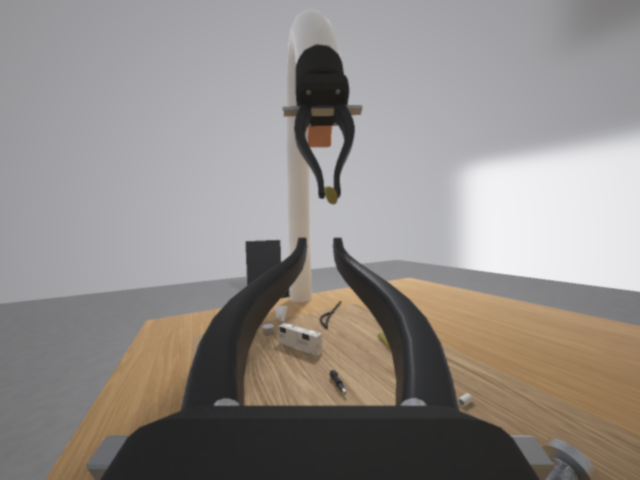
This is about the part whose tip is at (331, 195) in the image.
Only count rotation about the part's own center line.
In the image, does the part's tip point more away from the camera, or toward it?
Toward
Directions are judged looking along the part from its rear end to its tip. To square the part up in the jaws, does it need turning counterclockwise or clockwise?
Counterclockwise
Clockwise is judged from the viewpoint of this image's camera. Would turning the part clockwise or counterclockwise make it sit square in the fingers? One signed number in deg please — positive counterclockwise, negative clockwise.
-20
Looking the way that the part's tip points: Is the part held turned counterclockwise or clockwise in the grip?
Clockwise
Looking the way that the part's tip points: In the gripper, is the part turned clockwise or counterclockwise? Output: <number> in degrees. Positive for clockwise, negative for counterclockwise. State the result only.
20
